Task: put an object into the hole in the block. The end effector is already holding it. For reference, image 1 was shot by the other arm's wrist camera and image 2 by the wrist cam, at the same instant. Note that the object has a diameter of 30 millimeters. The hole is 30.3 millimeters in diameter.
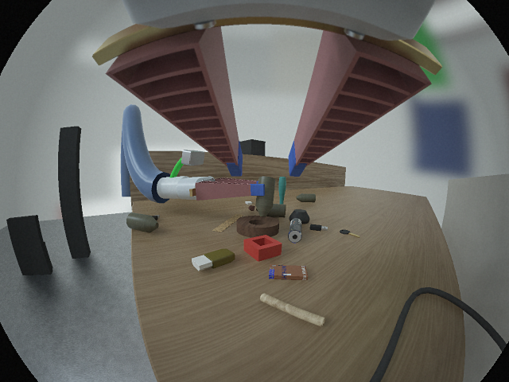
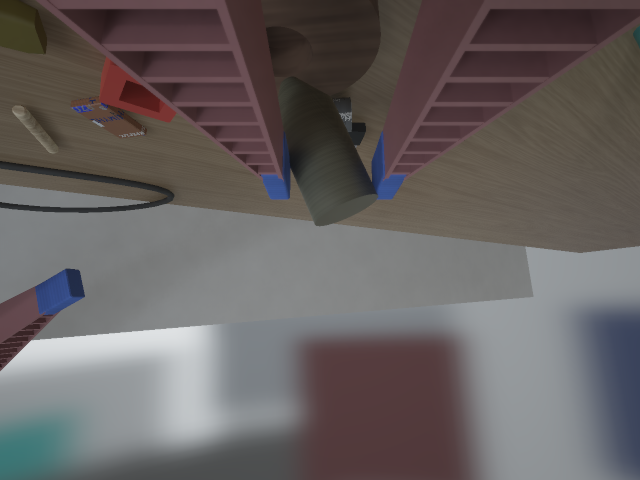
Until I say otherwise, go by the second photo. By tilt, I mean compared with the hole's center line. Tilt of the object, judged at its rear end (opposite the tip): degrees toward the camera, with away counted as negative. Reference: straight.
2°
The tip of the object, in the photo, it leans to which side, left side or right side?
left
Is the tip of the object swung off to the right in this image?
No.
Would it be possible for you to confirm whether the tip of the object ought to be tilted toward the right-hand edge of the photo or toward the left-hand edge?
It ought to be tilted toward the right-hand edge.
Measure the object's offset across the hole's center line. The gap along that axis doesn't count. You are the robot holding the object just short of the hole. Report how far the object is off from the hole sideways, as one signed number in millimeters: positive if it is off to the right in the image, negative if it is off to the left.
+4.1 mm
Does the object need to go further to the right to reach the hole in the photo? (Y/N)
N
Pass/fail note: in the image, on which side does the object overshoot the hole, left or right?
Right
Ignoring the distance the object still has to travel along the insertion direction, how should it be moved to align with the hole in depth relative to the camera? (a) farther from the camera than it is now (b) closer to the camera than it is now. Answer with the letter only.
b
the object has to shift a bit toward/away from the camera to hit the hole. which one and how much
toward, 7.2 mm
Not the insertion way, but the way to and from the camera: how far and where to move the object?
7.2 mm closer to the camera
